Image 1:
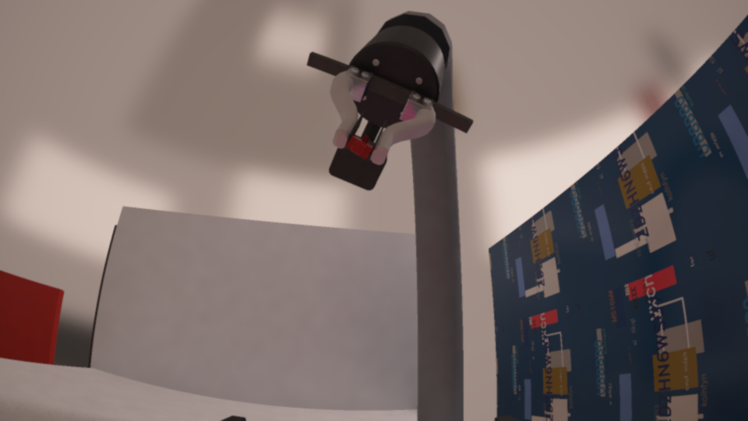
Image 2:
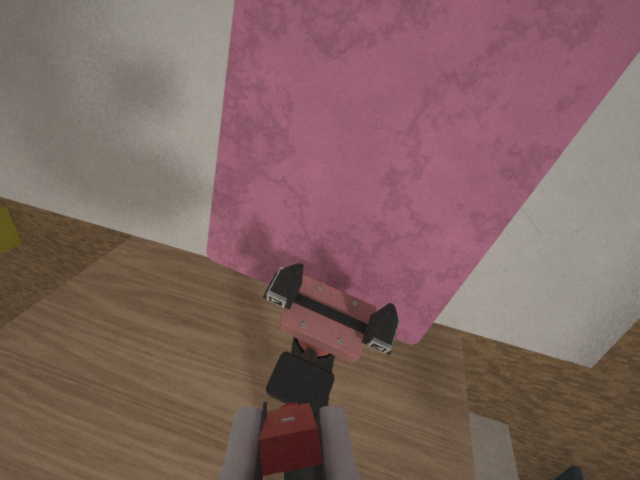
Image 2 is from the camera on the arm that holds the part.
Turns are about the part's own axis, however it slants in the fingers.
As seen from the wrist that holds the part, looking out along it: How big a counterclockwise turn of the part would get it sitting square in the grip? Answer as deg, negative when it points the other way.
-9
